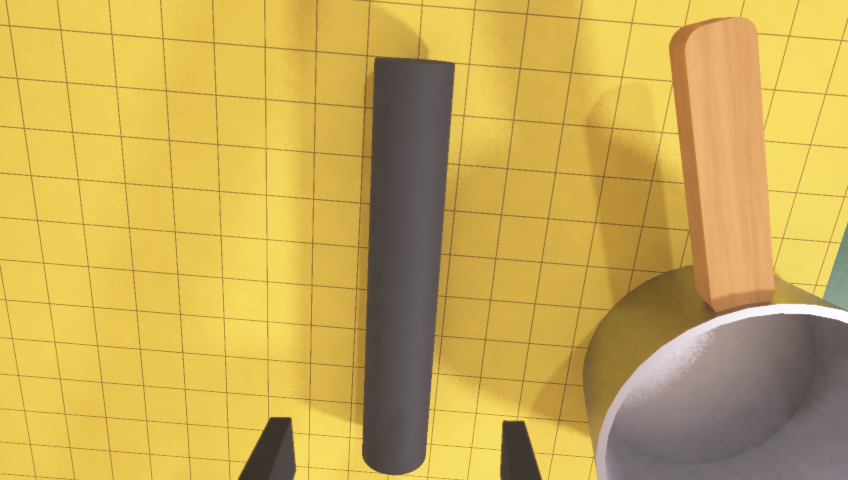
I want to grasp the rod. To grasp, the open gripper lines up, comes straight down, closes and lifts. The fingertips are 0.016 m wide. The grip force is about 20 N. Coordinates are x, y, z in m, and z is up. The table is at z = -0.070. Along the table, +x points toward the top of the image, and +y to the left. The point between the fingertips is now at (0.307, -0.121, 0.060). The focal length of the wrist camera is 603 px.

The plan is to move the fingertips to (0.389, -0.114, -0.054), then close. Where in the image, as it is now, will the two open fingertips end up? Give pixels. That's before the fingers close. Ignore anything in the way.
(329, 69) and (464, 69)

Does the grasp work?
Yes
